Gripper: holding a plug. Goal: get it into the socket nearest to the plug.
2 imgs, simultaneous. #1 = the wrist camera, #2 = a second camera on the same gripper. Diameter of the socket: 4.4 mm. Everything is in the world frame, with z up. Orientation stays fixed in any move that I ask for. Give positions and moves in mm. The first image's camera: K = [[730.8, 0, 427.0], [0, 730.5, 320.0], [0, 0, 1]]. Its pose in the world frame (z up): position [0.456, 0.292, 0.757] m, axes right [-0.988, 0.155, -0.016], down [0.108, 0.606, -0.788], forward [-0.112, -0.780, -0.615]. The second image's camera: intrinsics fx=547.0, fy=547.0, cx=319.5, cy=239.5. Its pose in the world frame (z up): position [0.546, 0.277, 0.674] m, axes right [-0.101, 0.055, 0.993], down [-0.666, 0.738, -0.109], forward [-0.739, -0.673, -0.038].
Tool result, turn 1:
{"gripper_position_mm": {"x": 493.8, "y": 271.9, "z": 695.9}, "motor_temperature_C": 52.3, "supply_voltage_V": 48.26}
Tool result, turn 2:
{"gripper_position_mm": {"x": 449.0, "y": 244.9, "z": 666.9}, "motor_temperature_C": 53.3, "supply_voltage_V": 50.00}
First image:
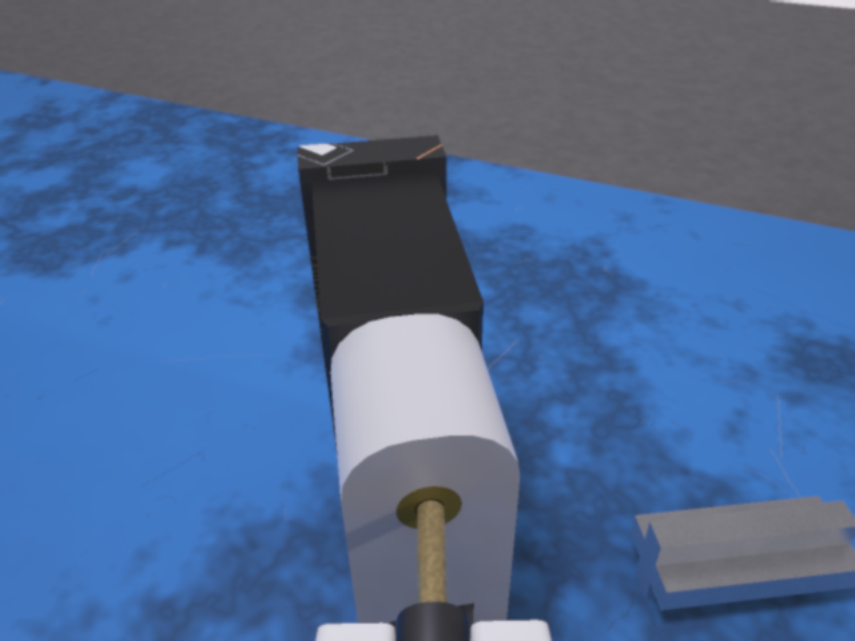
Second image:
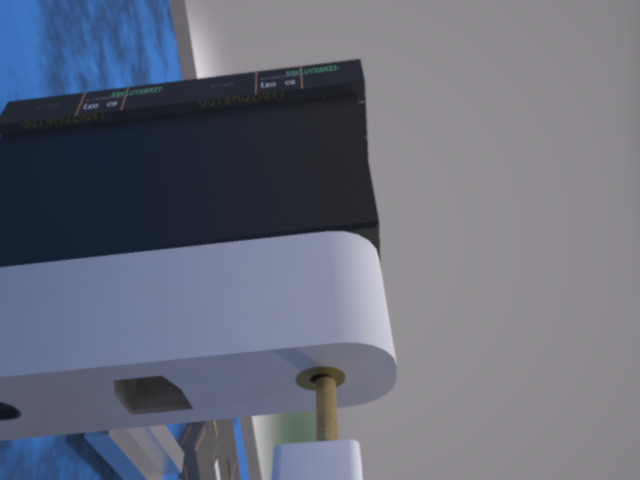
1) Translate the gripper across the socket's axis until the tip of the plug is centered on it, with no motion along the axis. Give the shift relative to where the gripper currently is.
{"x": 0.2, "y": 0.0, "z": -1.0}
